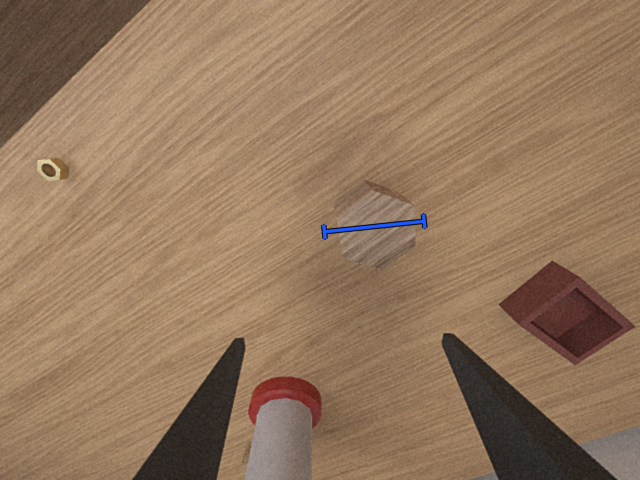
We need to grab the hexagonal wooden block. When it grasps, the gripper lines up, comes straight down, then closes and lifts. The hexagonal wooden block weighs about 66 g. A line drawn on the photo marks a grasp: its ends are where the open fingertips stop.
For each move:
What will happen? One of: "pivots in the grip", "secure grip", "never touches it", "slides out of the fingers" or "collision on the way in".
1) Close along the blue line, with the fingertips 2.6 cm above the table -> secure grip
